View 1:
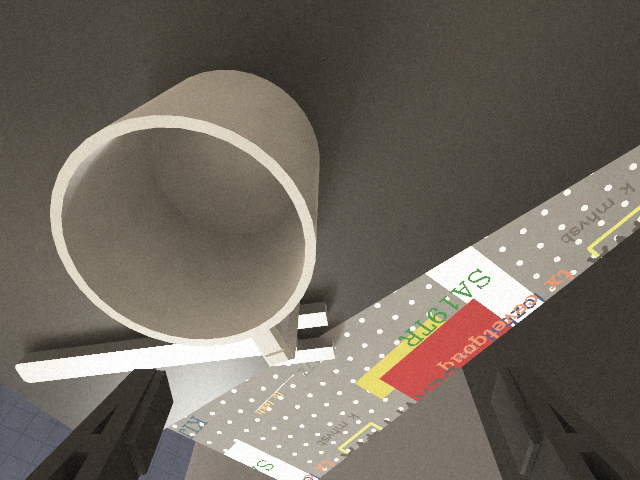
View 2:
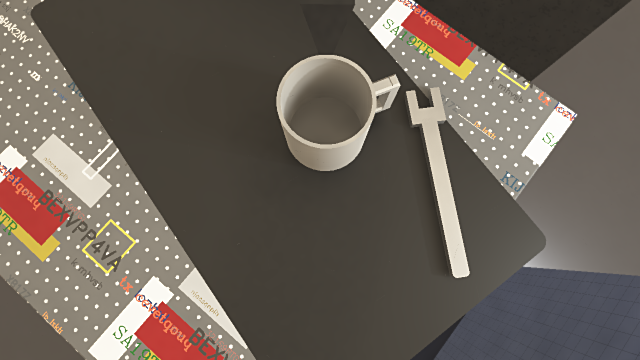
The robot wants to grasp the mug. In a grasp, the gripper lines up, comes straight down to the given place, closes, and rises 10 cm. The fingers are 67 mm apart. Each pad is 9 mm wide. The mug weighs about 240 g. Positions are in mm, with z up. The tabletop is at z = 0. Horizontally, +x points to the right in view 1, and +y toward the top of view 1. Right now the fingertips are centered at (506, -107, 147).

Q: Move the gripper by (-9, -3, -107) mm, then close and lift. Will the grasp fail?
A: No.
